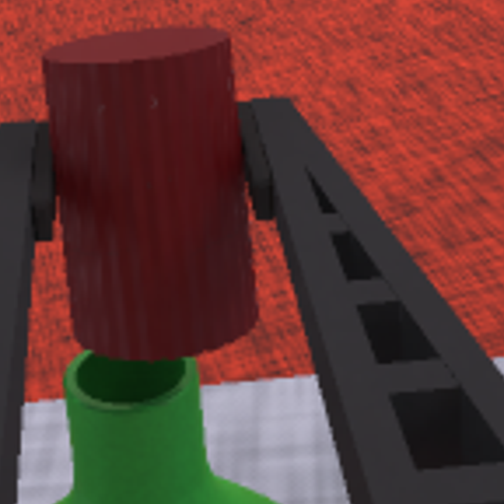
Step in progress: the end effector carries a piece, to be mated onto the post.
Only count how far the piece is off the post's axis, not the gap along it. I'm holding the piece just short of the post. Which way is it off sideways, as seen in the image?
Right.
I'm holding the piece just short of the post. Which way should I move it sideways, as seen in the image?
Left.
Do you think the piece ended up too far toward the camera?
Yes
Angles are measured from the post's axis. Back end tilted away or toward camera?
away
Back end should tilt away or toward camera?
toward
